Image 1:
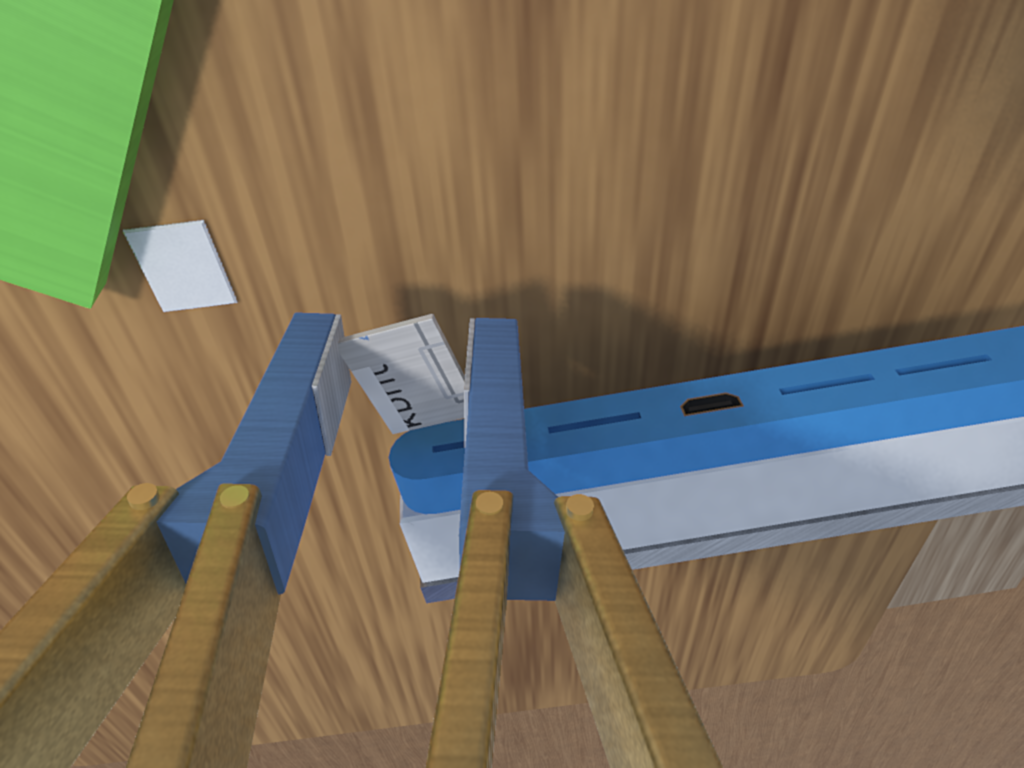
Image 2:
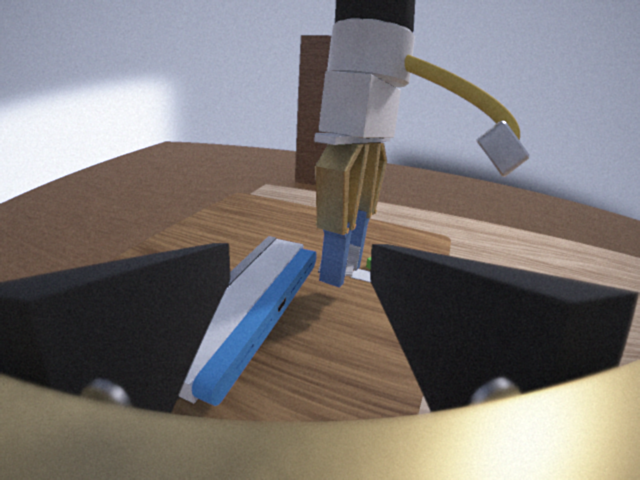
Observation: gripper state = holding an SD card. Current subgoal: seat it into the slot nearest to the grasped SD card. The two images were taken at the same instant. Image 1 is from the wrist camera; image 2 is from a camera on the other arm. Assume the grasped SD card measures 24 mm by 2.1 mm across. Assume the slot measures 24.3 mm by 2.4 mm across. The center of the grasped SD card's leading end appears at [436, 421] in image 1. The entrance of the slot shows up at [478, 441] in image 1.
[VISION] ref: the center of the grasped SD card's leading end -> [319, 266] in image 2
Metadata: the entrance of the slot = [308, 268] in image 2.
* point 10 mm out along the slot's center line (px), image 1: [472, 414]
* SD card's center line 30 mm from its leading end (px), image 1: [386, 335]
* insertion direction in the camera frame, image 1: [0.13, 0.74, 0.66]
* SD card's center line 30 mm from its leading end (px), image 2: [351, 269]
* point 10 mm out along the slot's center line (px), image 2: [318, 270]
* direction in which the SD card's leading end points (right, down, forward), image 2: [-0.99, -0.10, 0.10]
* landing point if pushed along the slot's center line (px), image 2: [311, 264]
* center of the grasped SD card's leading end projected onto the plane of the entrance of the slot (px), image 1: [442, 443]

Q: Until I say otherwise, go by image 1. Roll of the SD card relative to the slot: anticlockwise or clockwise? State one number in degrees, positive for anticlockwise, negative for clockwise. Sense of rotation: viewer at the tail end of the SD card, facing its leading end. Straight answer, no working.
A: -6.2

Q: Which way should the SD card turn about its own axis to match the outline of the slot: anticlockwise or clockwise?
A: anticlockwise

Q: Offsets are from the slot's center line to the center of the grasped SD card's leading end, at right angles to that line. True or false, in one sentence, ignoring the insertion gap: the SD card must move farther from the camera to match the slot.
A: False, it must not move farther from the camera.

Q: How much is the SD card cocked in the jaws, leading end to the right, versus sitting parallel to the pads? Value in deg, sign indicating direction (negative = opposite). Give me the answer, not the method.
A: 19.7

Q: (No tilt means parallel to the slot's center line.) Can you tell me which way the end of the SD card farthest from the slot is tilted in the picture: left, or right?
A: Left

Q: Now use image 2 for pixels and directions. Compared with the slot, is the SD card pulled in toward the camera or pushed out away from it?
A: Pushed out

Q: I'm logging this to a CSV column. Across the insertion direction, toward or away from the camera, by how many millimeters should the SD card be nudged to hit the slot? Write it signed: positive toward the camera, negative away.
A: 8.7
